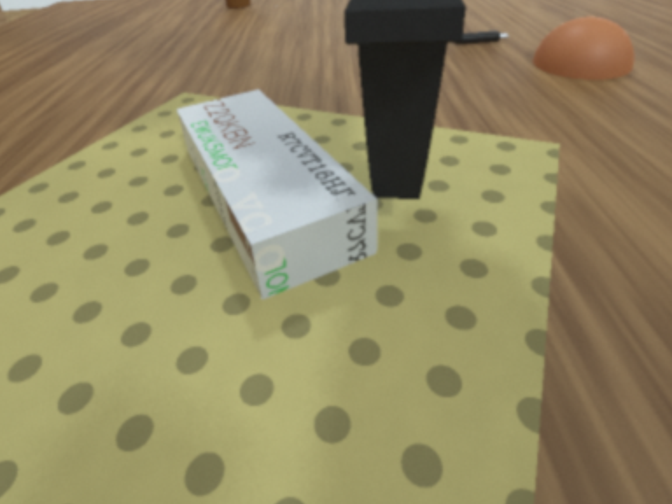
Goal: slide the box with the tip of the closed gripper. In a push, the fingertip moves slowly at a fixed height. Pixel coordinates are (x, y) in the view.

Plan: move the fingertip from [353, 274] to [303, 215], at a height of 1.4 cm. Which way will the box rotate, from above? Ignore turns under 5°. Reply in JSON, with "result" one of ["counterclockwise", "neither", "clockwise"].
{"result": "neither"}
